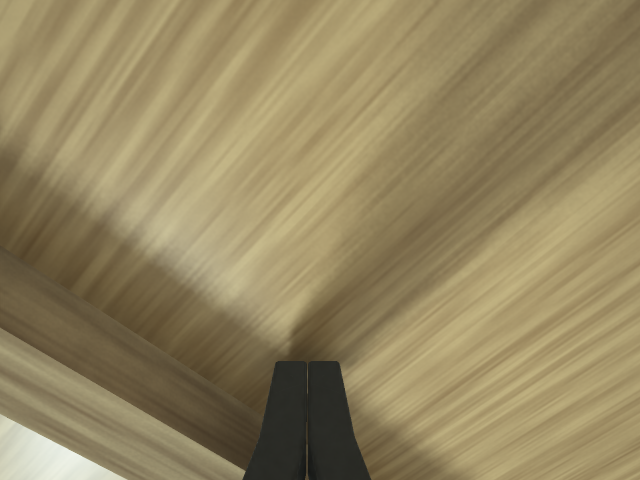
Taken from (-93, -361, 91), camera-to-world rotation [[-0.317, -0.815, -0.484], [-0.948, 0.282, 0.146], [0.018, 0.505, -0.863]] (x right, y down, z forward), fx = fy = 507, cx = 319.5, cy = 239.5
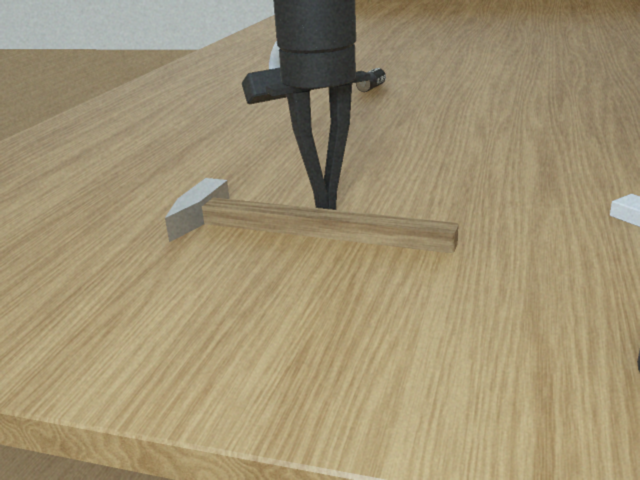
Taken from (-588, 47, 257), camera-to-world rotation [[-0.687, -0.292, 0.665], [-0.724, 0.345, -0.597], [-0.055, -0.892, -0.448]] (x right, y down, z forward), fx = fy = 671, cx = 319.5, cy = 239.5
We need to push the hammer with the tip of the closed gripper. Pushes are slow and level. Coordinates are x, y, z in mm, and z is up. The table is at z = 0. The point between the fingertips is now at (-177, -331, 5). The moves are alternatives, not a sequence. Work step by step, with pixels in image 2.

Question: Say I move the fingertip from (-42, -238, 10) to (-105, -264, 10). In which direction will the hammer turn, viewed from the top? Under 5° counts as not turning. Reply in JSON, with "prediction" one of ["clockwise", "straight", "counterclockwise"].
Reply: Center of mass: (215, 207)
Path: (158, 200) to (219, 209)
The line of the push goes through the center of mass.
That leaves almost no lever to turn it.
Answer: {"prediction": "straight"}

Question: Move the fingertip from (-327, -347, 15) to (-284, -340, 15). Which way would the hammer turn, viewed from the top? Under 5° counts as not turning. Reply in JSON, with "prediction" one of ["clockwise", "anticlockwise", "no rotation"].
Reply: Center of mass: (215, 207)
Path: (475, 244) to (425, 232)
Looking along the push, its line passes 46 mm right of the center of mass.
The fingertip meets that side 47° from head-on, so it slides along it, and the force ends up near the center of mass.
Answer: {"prediction": "no rotation"}
